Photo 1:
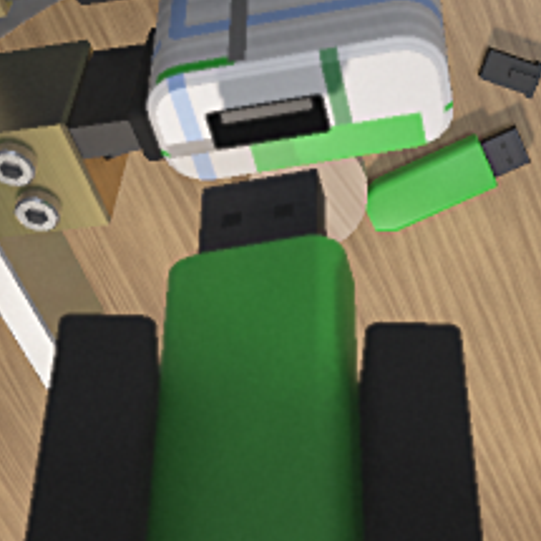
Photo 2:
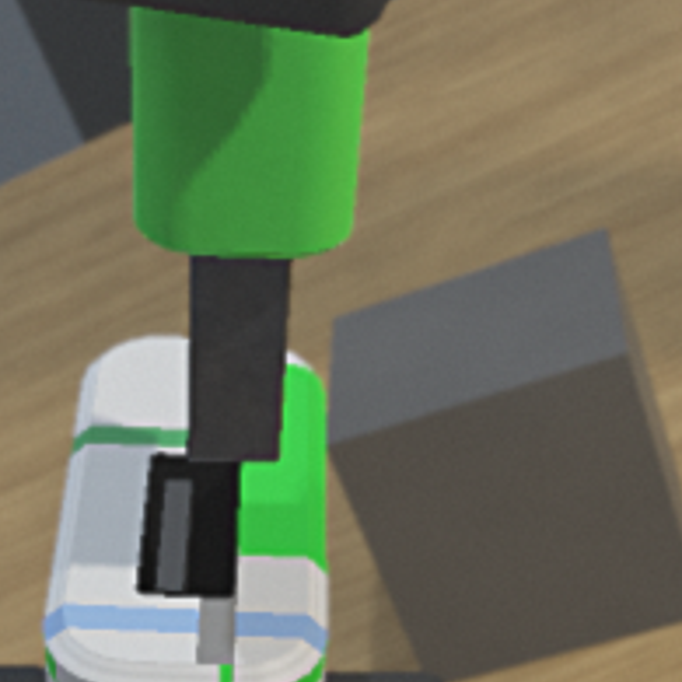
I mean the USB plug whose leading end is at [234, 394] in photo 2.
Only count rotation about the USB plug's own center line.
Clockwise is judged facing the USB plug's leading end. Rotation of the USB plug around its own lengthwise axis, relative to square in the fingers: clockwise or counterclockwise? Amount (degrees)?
Clockwise, 15.3°

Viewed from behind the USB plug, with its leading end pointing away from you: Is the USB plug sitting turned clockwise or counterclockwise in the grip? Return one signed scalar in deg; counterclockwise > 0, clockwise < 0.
15.3

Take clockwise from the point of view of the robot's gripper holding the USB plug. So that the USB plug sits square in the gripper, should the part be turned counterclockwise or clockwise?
Clockwise
